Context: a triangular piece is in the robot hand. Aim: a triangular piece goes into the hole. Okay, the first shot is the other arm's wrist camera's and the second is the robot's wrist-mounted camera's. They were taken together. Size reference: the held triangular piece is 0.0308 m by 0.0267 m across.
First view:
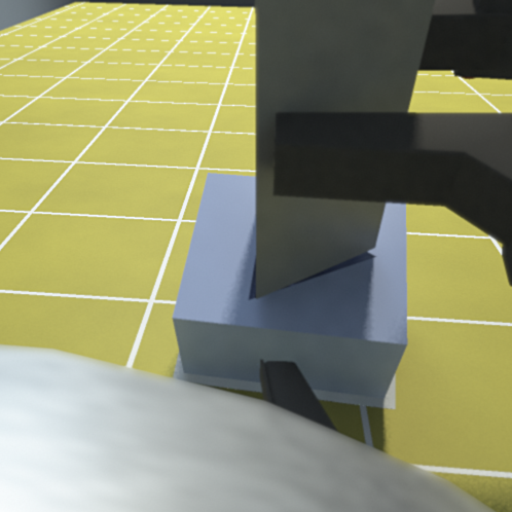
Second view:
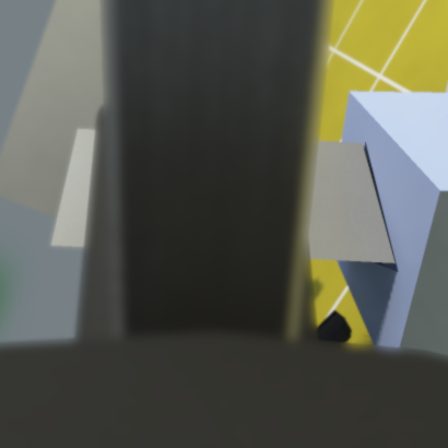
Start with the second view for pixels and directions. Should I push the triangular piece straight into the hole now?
Not yet. Twist the triangular piece 5.6 degrees clockwise, as seen from its tail end. Then slide it straight in.
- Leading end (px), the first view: x=296, y=246
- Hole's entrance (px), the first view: x=296, y=249
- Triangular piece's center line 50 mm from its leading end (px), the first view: x=313, y=41
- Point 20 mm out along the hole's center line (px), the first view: x=302, y=186
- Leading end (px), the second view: x=364, y=219
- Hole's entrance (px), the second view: x=367, y=219
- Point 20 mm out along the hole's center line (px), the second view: x=279, y=218
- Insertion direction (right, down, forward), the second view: [1.00, 0.02, -0.01]
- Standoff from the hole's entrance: 1 mm
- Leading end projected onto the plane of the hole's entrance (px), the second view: x=367, y=219
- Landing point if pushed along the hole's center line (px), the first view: x=296, y=248

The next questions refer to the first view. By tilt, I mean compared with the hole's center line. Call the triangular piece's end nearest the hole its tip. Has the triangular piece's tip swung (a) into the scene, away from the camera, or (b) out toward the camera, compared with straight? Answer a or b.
b

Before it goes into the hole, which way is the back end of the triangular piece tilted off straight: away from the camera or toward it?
The back end is tilted 2.0° away from the camera.

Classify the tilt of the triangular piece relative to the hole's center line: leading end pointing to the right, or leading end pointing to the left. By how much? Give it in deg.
Right, 0.5 degrees
